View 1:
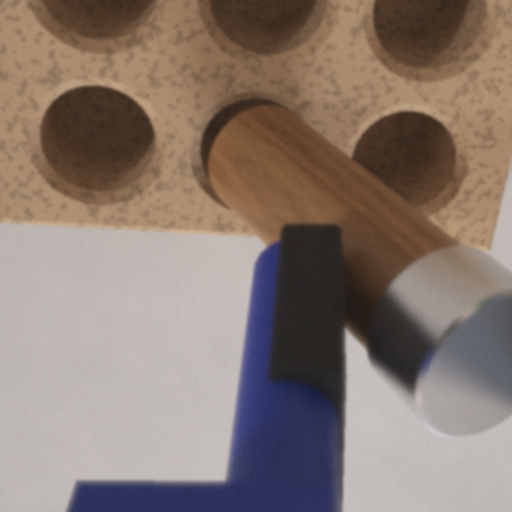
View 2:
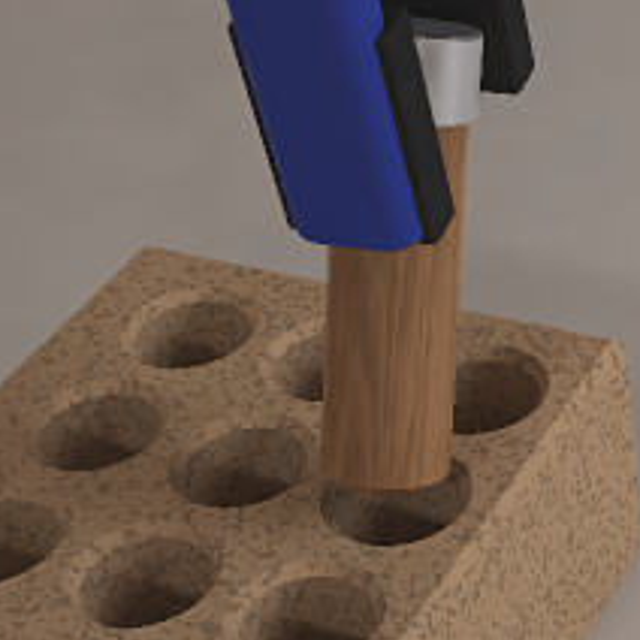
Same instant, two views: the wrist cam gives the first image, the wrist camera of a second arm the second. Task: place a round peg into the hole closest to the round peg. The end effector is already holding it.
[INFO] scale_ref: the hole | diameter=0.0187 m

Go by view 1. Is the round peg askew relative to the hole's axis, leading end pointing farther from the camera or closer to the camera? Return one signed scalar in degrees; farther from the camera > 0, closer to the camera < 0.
-5
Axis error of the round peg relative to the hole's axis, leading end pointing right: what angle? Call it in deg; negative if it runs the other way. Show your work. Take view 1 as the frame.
Leading end at [255, 154]
50 mm back along its center line: [420, 304]
If it were straight, that would be at [276, 312]
The difference has a component of 146.9 px right
At about 7.94 px/mm, that's 146.9 / 7.94 = 18.5 mm
Its tail end leans asin(18.5 / 50) = 22° that way, so its leading end points left
So: -22
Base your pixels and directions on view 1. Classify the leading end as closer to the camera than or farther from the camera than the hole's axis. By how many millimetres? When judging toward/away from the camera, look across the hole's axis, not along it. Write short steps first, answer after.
View 1: leading end at [255, 154], hole at [256, 155]
View 2: leading end at [384, 478], hole at [396, 494]
Let g be the gap along the axis, d the offset away from view 1's camera, and s the offset to the right in view 1
s ≈ 0.0 mm
In view 1 it looks -0.1 mm out along the axis: 0.38 g + 0.92 d = -0.1
In view 2 it looks 2.6 mm out along the axis: 0.77 g - 0.26 d + 0.59 s = 2.6
Solving: g = 2.9 mm, d = -1.3 mm
So: 1.3 mm closer
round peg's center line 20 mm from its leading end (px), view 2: [391, 346]
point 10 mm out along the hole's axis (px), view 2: [386, 441]
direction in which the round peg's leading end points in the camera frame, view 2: [-0.10, 0.95, 0.30]
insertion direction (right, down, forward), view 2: [0.05, 0.78, 0.62]
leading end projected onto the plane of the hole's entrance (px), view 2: [387, 494]
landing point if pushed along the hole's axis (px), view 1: [255, 147]
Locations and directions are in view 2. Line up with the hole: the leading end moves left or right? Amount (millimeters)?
1.2 mm right
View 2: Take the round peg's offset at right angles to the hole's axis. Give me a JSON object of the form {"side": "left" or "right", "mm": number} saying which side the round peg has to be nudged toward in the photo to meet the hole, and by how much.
{"side": "right", "mm": 1.2}
